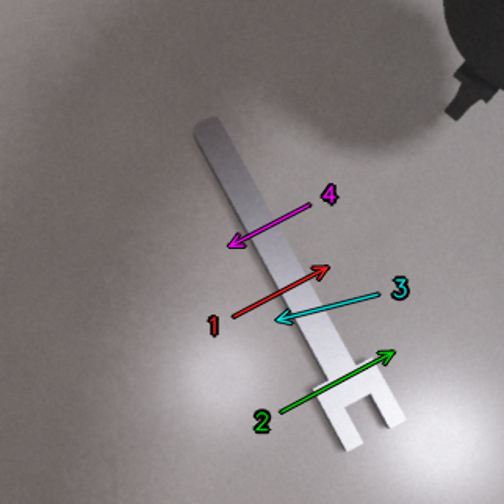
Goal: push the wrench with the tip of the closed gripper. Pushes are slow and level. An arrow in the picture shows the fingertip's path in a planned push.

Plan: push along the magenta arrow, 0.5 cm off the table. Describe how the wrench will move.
It slides, and turns counterclockwise by about 20° (seen from above).
